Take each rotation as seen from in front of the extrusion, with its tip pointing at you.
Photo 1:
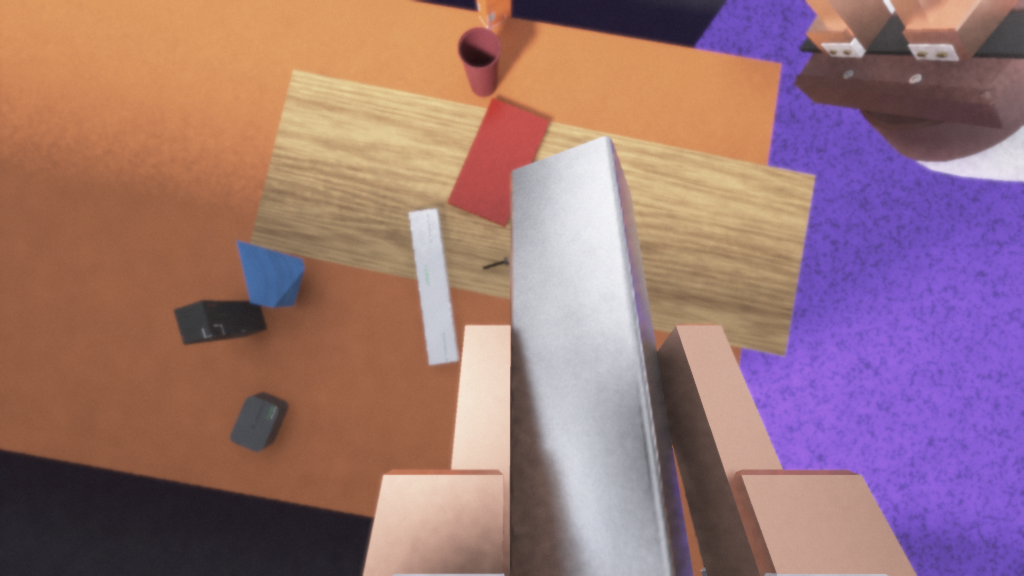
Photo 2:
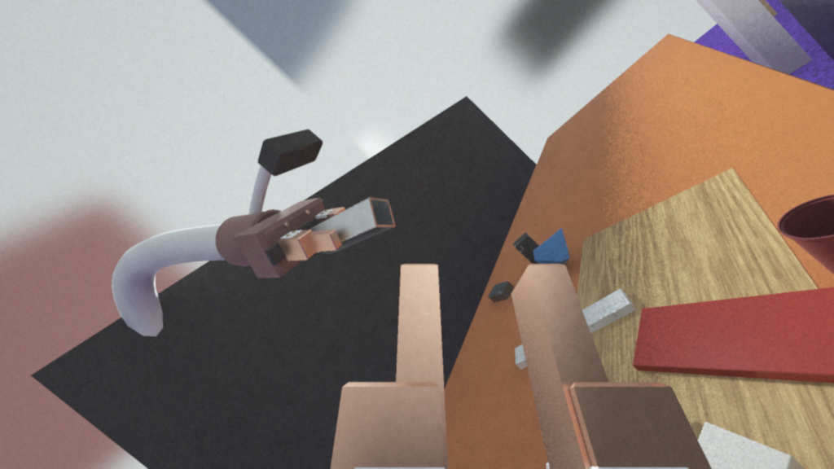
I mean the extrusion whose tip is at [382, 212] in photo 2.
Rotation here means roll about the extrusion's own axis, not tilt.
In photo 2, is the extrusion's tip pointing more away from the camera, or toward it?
toward
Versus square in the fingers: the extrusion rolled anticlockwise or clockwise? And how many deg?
clockwise, 28°
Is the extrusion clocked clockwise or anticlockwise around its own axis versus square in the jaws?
clockwise
